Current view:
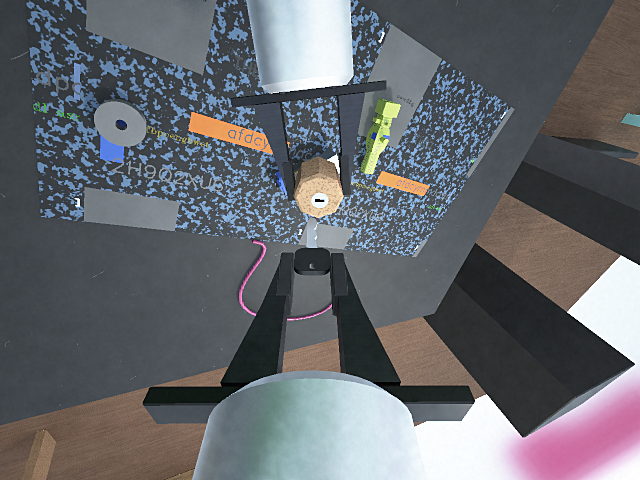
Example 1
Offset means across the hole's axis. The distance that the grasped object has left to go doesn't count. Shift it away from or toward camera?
Away
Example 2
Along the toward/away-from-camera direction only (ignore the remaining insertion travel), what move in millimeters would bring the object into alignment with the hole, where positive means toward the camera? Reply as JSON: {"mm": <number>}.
{"mm": -2}
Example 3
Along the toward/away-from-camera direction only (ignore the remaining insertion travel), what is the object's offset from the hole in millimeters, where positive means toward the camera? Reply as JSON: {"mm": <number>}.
{"mm": 2}
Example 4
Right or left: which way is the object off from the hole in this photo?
It's off to the left.
